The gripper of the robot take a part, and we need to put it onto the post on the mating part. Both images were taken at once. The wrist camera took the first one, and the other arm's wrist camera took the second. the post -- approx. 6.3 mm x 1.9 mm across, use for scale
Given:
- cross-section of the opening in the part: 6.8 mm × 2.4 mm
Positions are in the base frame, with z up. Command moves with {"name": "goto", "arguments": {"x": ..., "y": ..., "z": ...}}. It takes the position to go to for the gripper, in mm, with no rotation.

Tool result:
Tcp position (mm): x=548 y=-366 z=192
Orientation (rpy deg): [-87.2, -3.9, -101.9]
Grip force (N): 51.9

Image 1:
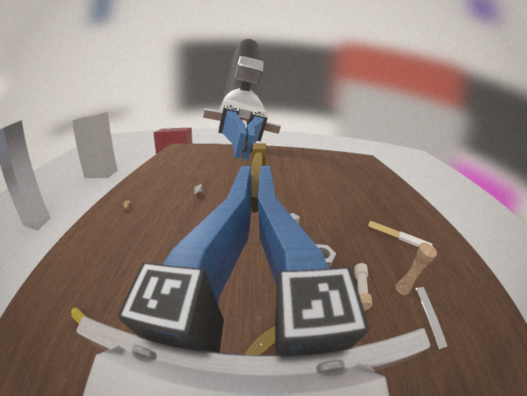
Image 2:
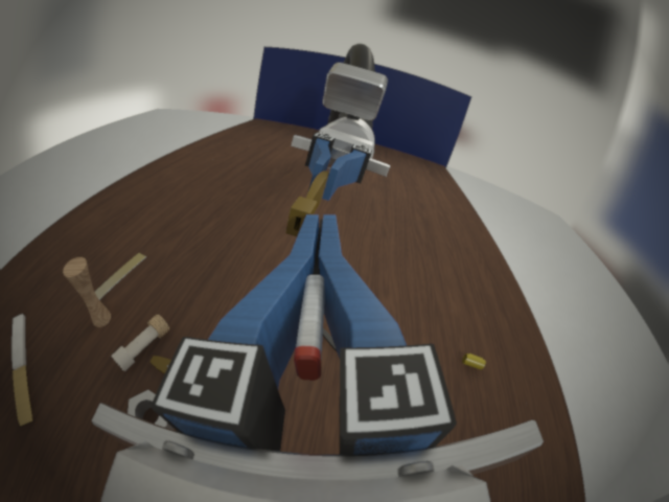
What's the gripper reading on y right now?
-366 mm
